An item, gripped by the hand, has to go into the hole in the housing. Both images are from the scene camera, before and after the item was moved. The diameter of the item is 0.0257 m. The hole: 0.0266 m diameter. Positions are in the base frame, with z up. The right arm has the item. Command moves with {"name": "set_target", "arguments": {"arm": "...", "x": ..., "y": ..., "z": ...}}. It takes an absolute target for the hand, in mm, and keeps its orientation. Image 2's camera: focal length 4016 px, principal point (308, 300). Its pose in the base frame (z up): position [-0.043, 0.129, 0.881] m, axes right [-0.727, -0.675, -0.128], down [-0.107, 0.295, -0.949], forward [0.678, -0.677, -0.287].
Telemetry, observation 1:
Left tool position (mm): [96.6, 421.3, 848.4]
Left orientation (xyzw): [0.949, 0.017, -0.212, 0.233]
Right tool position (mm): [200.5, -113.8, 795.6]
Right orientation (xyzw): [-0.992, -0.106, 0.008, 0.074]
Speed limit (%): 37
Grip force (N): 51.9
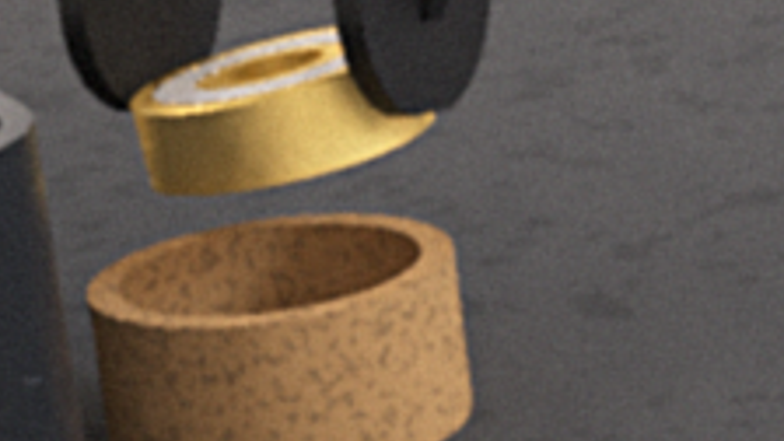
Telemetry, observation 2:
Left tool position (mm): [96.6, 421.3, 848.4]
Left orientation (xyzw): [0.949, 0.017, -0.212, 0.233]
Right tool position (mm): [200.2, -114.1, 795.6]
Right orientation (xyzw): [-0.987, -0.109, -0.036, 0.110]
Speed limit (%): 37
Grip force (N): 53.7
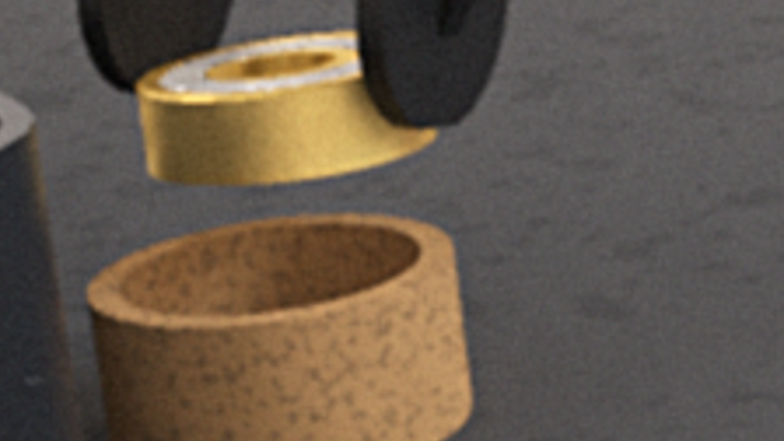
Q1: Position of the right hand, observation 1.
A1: [200.5, -113.8, 795.6]

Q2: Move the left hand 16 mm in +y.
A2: {"name": "set_target", "arguments": {"arm": "left", "x": 96.6, "y": 437.3, "z": 848.4}}
